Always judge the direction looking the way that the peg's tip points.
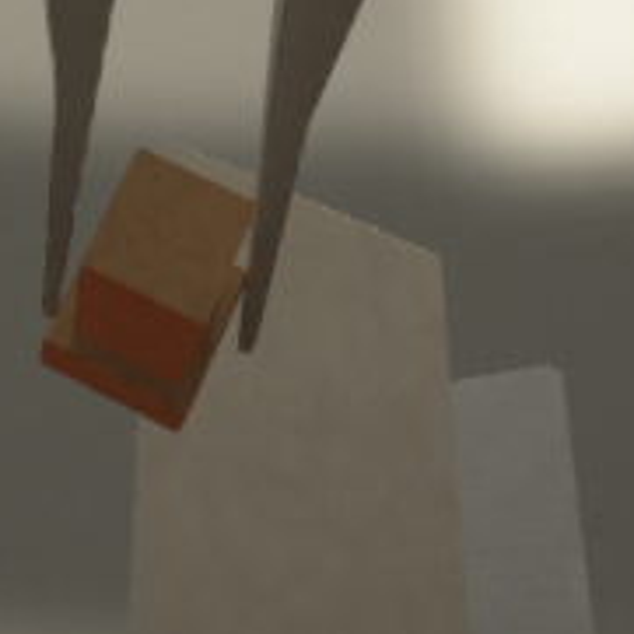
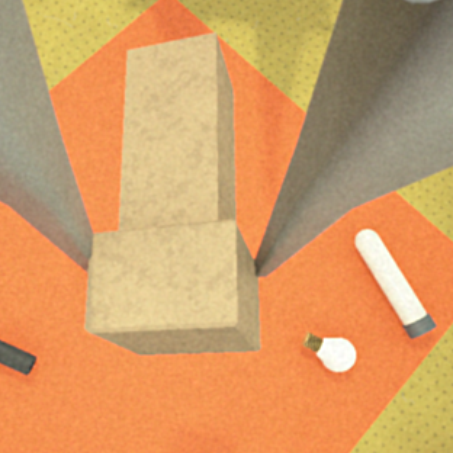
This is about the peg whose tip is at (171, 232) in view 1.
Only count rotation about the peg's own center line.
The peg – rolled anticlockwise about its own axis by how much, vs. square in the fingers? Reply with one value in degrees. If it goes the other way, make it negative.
17
